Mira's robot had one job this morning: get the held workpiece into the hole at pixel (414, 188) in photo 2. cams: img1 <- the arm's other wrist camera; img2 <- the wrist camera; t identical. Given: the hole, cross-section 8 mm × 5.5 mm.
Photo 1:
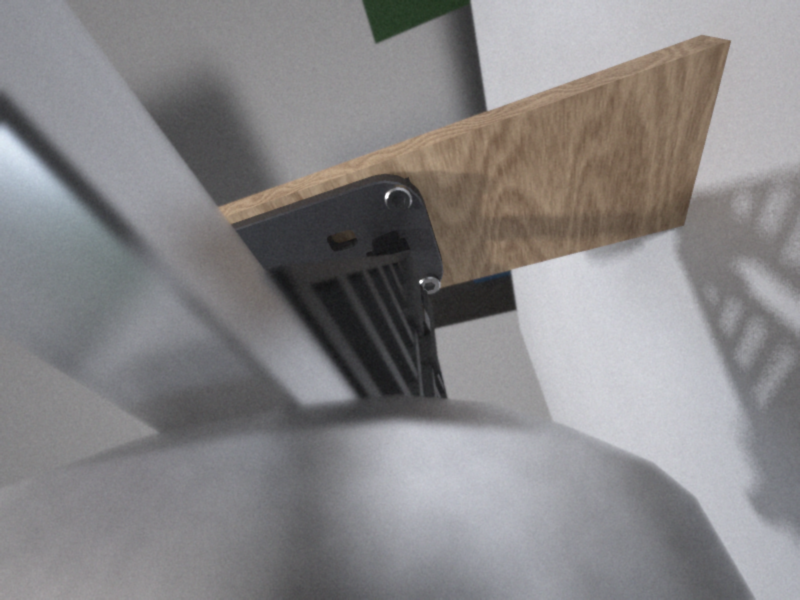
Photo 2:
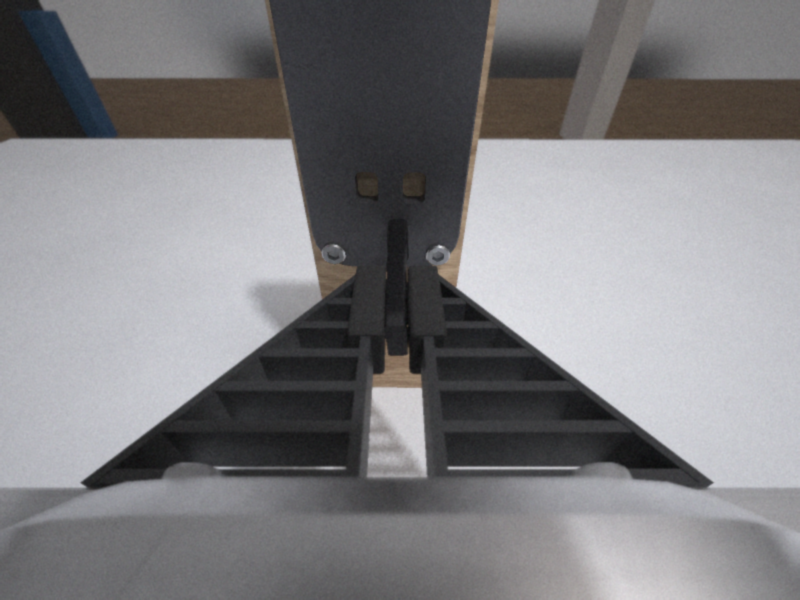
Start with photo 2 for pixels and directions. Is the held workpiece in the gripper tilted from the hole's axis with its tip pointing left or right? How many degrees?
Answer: 1° left
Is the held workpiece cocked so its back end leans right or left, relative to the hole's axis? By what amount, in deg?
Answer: 1° right
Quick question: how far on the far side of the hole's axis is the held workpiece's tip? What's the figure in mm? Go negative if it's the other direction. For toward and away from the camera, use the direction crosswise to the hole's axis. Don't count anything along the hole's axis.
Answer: 11
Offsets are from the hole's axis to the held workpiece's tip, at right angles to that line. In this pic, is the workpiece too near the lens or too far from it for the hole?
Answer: Too far
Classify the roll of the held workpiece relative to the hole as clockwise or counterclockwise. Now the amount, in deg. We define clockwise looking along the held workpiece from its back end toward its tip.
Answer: 3° counterclockwise
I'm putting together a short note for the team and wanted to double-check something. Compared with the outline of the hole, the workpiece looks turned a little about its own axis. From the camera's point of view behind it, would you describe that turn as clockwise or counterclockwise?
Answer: Counterclockwise
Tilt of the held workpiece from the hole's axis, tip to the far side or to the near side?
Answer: Near side
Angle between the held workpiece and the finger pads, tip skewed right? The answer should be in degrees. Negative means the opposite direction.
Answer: 1
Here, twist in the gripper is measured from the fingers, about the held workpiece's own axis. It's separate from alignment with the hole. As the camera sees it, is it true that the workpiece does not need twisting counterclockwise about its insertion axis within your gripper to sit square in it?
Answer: Yes
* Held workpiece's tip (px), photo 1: (386,242)
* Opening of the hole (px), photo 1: (342,241)
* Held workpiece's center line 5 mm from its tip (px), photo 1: (388,252)
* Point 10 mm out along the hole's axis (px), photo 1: (338,263)
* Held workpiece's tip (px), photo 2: (398,230)
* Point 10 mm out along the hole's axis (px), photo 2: (414,207)
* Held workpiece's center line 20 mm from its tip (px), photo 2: (397,284)
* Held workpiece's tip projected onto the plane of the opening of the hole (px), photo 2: (398,229)
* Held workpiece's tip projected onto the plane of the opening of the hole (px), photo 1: (386,241)
